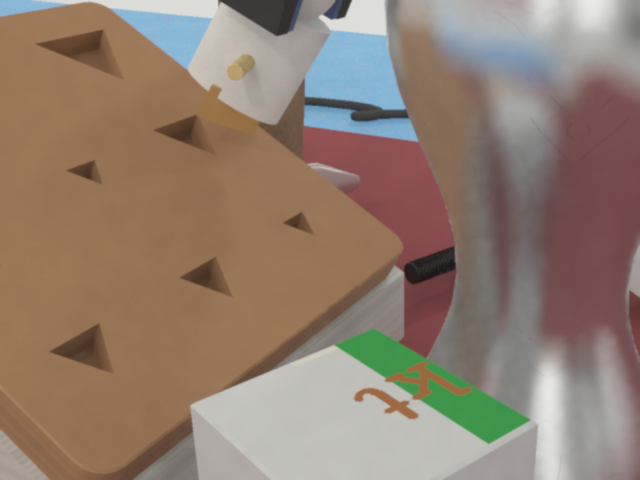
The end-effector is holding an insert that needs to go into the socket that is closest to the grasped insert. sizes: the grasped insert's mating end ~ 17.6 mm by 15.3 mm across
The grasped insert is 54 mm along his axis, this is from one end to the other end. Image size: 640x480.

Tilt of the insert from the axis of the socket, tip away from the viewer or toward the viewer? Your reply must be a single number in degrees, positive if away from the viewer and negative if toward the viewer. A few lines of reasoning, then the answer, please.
Tip at (221,116)
20 mm back along its center line: (253,58)
If it were straight, that would be at (244,56)
The difference has a component of 3.0 px away from the viewer
At about 1.73 px/mm, that's 3.0 / 1.73 = 1.7 mm
Its rear end leans asin(1.7 / 20) = 5° that way, so its tip points toward the viewer
=> -5

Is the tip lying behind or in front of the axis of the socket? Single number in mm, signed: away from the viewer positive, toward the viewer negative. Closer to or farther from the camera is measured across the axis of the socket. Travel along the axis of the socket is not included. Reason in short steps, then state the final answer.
Tip at (221,116), socket at (189,133)
Gap along the axis ≈ 8.7 mm
Pushed straight in, it lands at (212,140)
Its miss has a component of 1.8 px away from the viewer
Scale that way ≈ 1.92 px/mm
Offset = 1.8 / 1.92 = 0.9 mm
=> 0.9

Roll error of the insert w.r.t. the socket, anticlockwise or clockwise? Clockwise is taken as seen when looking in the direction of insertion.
Anticlockwise

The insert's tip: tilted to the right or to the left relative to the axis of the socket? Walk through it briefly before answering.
Tip at (221,116)
20 mm back along its center line: (253,58)
If it were straight, that would be at (244,56)
The difference has a component of 9.0 px to the right
At about 3.75 px/mm, that's 9.0 / 3.75 = 2.4 mm
Its rear end leans asin(2.4 / 20) = 7° that way, so its tip points to the left
=> Left
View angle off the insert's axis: 64 deg
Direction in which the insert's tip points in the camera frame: [-0.49, 0.71, 0.50]
